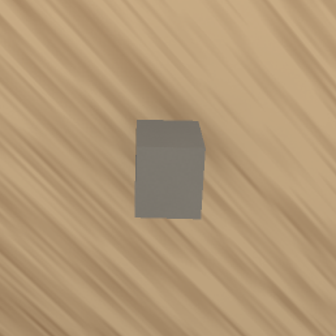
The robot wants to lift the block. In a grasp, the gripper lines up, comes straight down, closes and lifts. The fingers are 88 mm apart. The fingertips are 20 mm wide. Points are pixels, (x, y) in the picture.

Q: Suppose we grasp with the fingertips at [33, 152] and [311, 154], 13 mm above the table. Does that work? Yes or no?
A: Yes
